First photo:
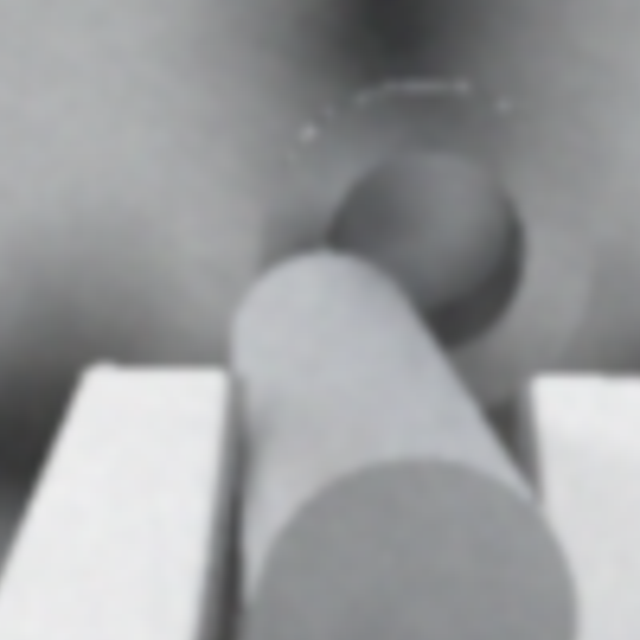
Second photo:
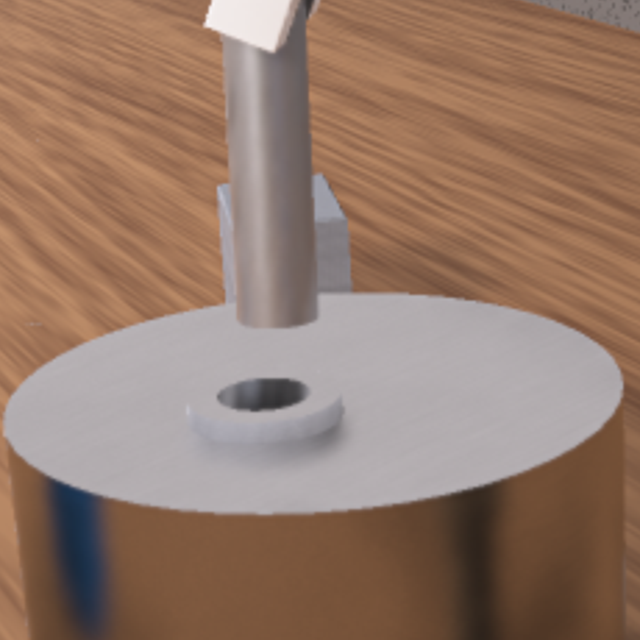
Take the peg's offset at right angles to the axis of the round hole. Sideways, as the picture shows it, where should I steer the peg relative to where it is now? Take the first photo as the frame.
Further right
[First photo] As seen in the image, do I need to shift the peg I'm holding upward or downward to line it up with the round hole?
upward
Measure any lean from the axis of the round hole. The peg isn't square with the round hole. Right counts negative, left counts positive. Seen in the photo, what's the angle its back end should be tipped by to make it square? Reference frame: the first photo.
4°
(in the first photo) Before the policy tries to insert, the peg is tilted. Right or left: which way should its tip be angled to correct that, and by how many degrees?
Right, 4 degrees
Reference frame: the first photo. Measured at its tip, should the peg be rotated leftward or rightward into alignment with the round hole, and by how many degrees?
Rightward, 4°
